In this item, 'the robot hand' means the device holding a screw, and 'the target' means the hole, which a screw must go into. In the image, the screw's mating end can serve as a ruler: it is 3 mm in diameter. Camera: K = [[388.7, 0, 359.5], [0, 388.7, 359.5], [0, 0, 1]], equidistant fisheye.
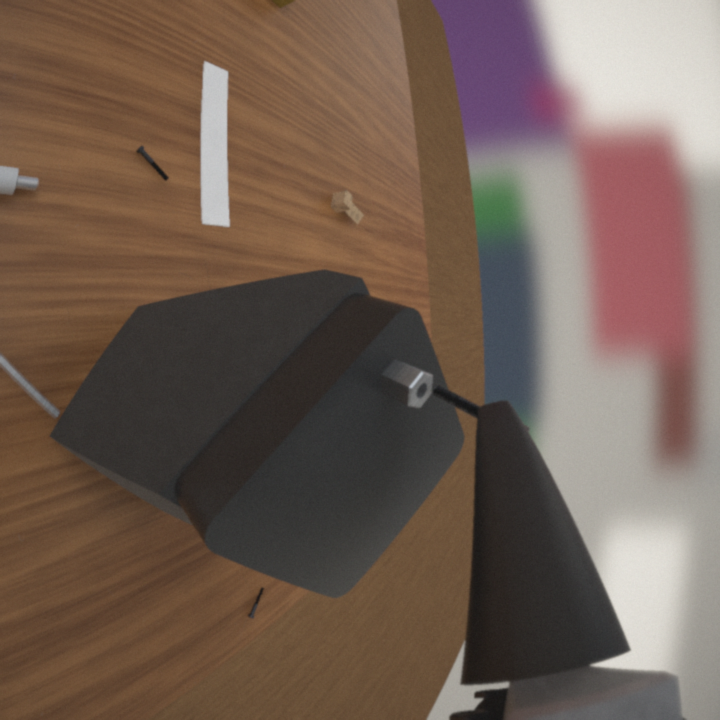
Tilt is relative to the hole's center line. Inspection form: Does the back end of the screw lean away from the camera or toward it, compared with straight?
The back end leans 7.5° away from the camera.
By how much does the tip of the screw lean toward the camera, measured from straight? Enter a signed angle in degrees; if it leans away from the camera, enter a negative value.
7.5°
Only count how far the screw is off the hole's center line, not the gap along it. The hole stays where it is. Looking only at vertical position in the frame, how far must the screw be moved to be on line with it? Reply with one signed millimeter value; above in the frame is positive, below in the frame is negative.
-1.5 mm
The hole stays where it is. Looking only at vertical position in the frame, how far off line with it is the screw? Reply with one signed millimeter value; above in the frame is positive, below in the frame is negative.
+1.5 mm
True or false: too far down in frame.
False
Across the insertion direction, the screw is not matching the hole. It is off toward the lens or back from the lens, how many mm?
Back from the lens, 3.5 mm.
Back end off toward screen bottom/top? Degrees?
Toward screen bottom, 3.3°
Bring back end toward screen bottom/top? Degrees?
Toward screen top, 3.3°
